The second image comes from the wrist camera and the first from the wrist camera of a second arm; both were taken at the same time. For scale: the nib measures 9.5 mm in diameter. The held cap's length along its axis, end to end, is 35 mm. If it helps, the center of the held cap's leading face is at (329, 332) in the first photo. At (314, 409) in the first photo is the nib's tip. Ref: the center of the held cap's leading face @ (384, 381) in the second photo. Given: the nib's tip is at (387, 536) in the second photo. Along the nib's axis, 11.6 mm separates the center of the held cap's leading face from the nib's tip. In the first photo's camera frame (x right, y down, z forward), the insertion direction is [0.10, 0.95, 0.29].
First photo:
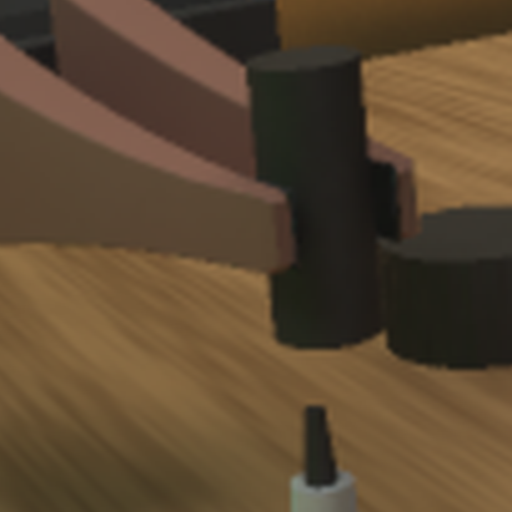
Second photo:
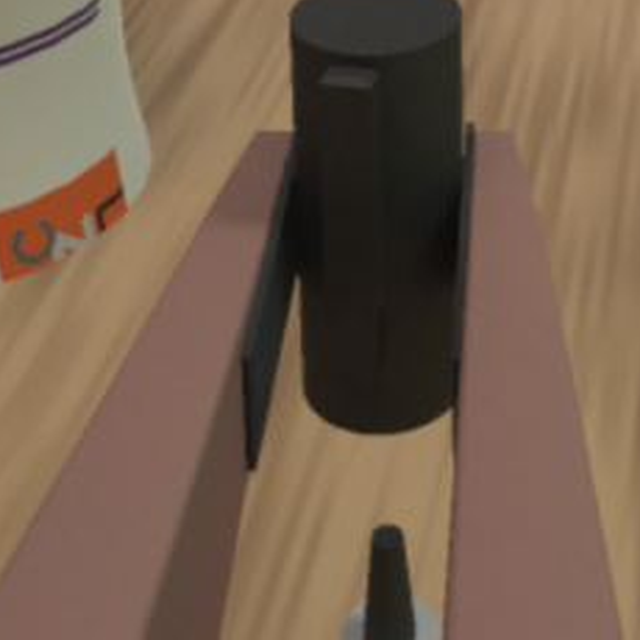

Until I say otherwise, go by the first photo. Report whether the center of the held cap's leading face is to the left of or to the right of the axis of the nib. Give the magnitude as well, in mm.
Right, 2.9 mm

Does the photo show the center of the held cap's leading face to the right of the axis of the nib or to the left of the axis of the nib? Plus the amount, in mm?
Right, 2.9 mm

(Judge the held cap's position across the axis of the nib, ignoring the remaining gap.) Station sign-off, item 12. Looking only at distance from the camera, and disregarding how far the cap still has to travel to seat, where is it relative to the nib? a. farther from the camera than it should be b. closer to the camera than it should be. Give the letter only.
b
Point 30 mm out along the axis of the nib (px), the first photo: (291, 186)
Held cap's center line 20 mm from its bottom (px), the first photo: (314, 180)
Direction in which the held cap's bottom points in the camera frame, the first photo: [0.10, 0.95, 0.29]
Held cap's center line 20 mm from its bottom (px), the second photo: (379, 179)
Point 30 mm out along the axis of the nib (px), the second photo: (380, 230)
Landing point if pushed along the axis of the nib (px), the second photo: (386, 493)
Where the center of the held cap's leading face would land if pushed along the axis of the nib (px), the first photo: (337, 418)
